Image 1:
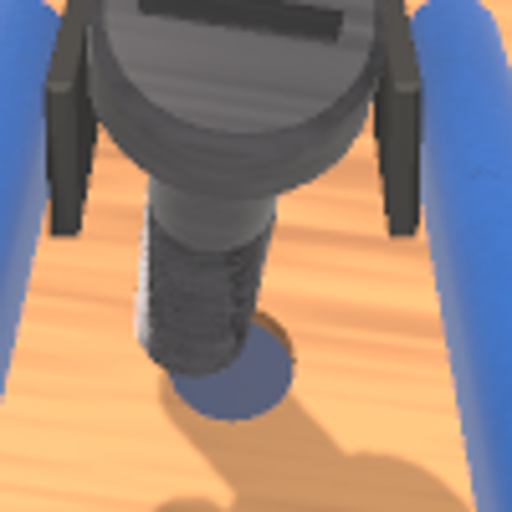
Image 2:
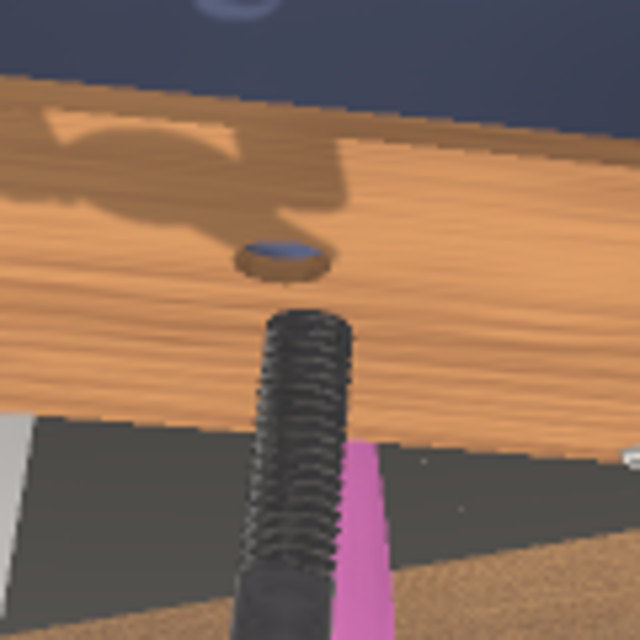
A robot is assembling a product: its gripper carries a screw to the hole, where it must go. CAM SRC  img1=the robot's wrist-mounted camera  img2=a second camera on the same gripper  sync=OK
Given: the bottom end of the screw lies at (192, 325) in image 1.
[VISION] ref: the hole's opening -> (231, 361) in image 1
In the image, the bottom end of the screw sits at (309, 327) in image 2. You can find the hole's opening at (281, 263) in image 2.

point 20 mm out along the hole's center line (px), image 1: (238, 254)
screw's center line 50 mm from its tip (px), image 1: (236, 35)
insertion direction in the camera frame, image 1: [-0.04, 0.55, 0.83]
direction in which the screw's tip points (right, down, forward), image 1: [-0.08, 0.48, 0.87]
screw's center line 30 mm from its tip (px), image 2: (282, 616)
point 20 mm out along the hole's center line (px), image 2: (271, 440)
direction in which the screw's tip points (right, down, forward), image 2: [0.08, -0.76, 0.64]
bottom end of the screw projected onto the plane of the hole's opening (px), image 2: (312, 263)
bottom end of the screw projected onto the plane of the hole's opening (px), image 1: (191, 363)
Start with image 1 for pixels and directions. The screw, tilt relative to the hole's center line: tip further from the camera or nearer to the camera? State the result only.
further
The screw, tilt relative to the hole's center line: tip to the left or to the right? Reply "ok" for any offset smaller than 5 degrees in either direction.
ok
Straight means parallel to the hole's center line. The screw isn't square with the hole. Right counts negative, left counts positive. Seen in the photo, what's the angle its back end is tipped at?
-3°
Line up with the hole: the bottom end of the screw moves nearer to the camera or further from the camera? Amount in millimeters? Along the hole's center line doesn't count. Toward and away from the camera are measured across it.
further, 0.4 mm
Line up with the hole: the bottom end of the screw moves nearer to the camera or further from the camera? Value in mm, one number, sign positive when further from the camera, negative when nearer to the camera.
0.4
